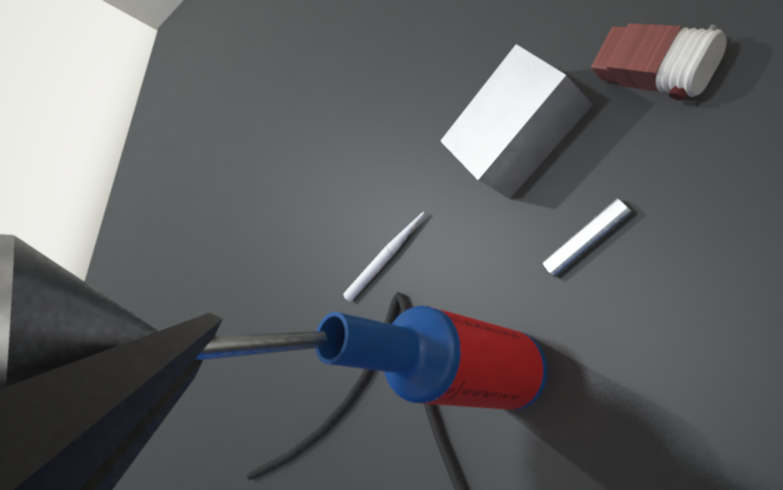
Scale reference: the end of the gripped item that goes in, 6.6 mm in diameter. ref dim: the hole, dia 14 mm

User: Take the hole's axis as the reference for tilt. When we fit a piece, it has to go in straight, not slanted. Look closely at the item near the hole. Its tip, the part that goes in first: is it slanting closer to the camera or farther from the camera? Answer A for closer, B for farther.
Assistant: A
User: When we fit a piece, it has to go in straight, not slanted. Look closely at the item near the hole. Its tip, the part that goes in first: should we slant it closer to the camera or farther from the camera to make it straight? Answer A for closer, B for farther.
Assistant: B
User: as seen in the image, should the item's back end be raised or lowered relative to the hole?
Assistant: it should be raised.
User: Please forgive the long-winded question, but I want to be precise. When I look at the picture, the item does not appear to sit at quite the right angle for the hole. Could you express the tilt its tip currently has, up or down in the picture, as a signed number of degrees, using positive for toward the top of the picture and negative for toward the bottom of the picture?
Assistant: +12°
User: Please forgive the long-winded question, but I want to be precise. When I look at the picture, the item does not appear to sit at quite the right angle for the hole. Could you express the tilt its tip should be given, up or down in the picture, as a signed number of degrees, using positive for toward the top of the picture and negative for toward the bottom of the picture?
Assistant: -12°
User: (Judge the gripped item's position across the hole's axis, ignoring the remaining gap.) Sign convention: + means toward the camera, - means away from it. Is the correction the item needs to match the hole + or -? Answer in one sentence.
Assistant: The correction is +.
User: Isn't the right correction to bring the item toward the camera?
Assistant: Yes
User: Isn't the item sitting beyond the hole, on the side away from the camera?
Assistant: Yes
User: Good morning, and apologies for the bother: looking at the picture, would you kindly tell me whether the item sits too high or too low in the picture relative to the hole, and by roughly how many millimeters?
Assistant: Too low, by 1 mm
